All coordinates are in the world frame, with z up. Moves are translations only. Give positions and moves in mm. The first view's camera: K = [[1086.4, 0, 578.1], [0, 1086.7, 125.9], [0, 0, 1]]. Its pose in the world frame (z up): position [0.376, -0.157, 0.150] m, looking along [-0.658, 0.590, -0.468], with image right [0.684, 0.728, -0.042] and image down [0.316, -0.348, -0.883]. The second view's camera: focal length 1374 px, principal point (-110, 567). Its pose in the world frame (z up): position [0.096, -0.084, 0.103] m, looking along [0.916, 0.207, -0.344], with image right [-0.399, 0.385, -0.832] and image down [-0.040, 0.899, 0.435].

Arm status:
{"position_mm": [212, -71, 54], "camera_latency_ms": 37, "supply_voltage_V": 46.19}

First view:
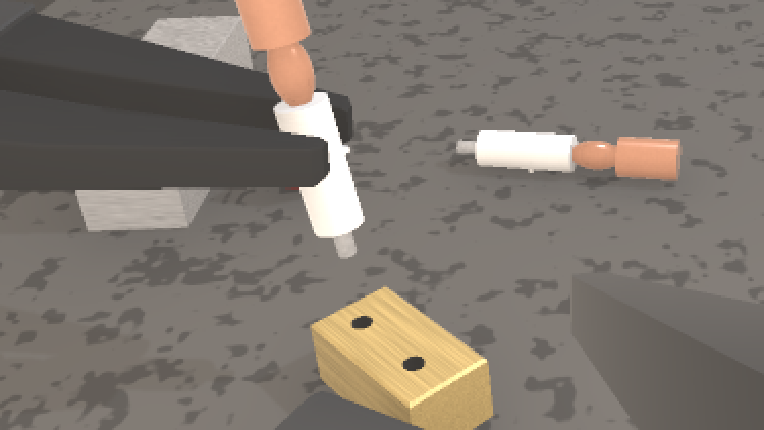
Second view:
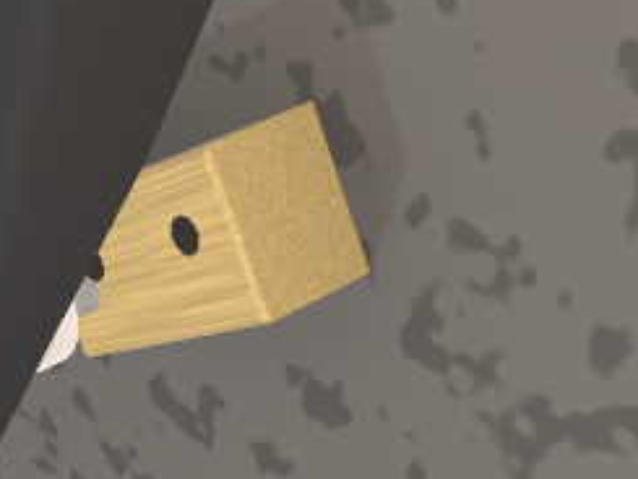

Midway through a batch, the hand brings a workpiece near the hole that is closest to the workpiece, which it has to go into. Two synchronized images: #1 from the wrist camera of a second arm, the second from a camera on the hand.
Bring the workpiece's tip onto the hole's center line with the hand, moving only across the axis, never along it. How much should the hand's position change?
[3, -1, 0]
